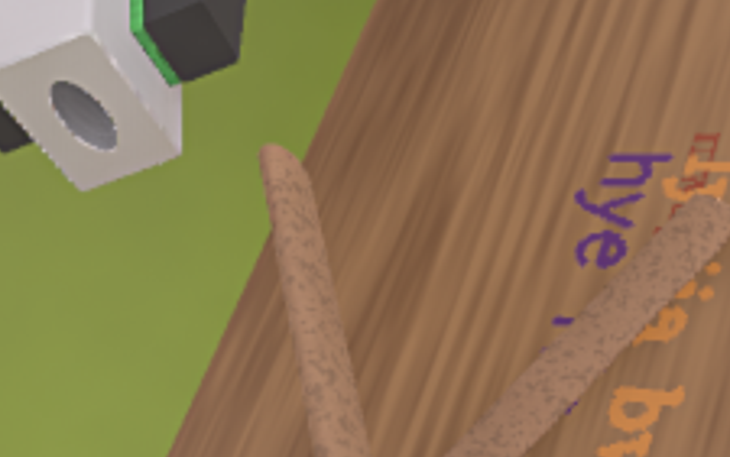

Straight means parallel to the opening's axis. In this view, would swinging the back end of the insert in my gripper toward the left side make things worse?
No
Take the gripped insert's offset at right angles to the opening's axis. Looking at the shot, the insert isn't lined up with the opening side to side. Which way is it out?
Right
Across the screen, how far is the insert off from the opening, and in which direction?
22.5 mm to the right
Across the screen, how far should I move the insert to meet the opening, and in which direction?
22.5 mm to the left
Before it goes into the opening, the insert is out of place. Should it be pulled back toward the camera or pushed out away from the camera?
Pulled back
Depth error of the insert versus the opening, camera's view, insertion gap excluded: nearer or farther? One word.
farther
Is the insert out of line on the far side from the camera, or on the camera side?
On the far side from the camera, 4.9 mm.
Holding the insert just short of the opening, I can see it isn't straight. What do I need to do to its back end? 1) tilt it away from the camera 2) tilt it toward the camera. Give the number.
1
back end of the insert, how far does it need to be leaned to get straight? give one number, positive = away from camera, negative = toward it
+3°
